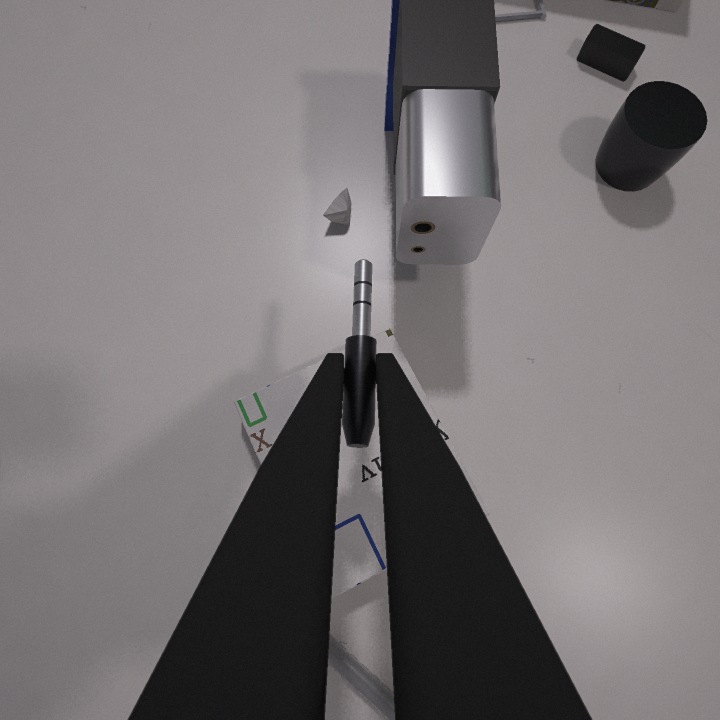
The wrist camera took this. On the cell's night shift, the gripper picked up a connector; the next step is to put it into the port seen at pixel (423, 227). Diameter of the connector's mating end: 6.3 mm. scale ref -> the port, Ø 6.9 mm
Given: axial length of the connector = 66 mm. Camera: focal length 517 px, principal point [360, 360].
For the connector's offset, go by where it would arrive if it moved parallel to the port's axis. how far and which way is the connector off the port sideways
22.3 mm left
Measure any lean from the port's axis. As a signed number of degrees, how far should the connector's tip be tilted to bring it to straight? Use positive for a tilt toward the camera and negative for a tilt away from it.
+3.1°
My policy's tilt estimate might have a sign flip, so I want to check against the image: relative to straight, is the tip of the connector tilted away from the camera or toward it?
The tip is tilted away from the camera.
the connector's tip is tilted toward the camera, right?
no
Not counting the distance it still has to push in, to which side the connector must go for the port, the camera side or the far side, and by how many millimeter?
To the far side, 17.0 mm.
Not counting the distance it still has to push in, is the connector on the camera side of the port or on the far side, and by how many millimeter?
On the camera side, 17.0 mm.
